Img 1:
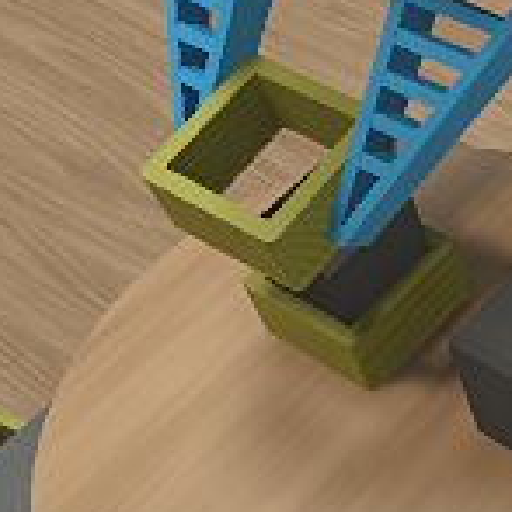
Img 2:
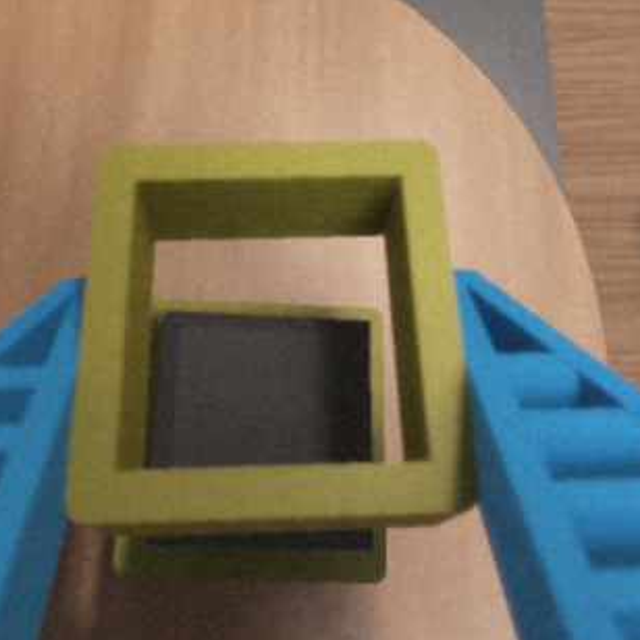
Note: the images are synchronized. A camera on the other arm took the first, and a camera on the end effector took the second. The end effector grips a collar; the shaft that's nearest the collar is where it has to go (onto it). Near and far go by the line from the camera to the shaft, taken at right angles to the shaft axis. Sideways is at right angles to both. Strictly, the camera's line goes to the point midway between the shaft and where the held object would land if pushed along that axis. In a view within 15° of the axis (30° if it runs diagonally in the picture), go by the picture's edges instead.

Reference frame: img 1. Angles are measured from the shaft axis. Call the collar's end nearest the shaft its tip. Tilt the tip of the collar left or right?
Left

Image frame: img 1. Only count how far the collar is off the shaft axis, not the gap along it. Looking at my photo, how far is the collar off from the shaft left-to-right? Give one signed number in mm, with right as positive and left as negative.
-5 mm

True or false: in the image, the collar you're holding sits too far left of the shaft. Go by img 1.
True

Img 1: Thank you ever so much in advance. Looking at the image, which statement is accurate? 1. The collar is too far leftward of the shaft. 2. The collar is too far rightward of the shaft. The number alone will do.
1

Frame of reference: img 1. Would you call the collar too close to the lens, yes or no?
Yes

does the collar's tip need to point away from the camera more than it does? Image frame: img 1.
no

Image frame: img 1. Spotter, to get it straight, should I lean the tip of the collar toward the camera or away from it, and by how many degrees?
Toward the camera, 7°

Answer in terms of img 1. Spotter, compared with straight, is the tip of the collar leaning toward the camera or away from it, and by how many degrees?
Away from the camera, 7°

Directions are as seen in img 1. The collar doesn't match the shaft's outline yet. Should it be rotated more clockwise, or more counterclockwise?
It should be rotated more clockwise.

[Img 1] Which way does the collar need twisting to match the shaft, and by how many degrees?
Clockwise, 3°
